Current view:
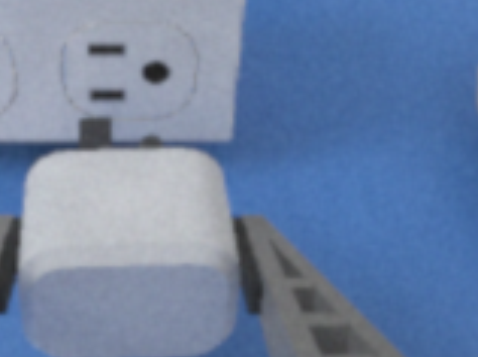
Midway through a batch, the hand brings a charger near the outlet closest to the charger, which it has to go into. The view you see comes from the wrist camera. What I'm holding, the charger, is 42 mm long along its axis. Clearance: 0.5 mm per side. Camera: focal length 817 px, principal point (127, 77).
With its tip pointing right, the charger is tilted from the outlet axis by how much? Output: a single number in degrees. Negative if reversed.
-2

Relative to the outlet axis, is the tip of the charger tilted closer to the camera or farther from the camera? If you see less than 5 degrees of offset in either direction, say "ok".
ok

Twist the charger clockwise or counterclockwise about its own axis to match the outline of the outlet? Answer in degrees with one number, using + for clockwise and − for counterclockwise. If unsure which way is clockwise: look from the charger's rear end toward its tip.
0
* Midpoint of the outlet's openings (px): (129, 72)
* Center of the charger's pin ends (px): (121, 142)
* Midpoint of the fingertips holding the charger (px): (127, 229)
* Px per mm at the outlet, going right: 4.5
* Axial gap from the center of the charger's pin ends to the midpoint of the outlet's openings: 23.3 mm
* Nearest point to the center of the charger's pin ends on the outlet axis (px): (129, 142)
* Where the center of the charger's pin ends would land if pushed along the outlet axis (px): (122, 73)
